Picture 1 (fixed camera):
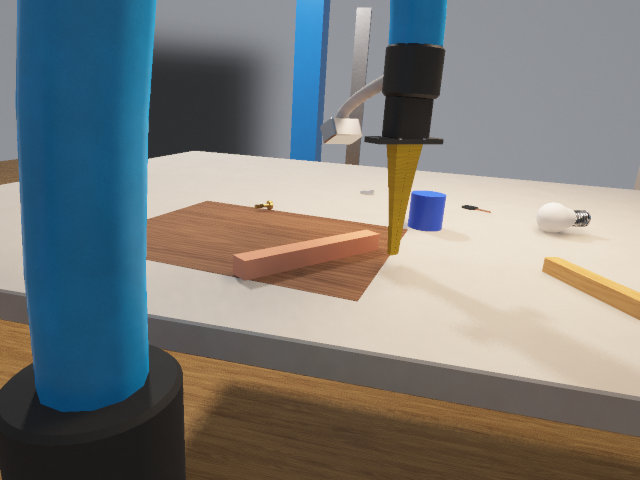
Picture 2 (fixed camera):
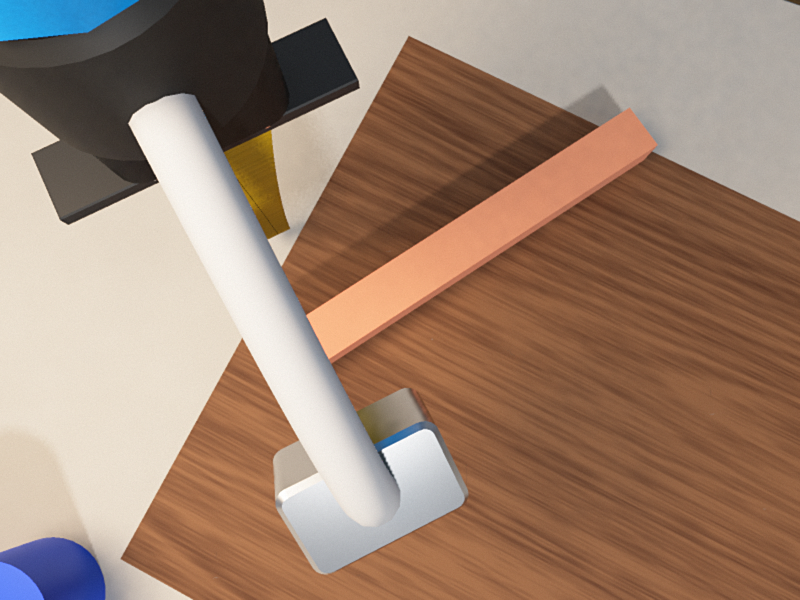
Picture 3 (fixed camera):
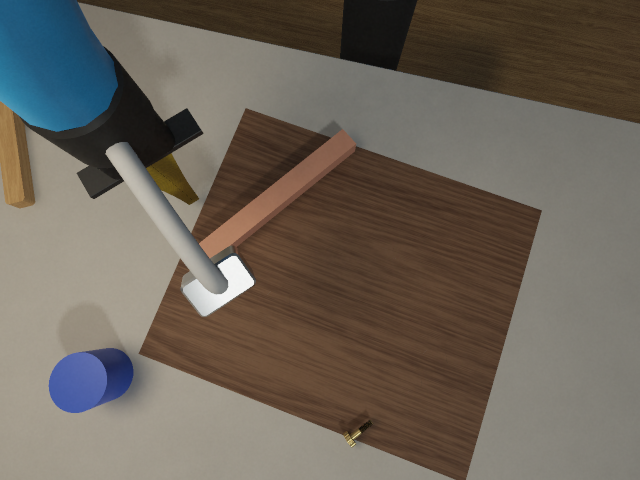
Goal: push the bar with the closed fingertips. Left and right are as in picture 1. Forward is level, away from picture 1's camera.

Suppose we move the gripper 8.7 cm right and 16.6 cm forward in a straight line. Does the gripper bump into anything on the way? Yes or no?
Yes
